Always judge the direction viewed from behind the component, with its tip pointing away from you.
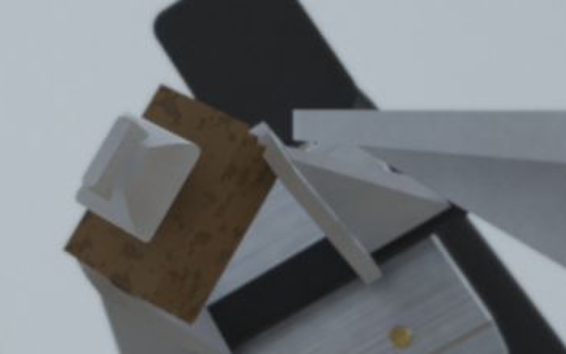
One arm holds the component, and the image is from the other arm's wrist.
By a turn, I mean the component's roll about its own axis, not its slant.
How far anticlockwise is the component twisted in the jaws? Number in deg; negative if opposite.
-30
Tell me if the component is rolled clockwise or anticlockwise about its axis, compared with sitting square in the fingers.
Clockwise
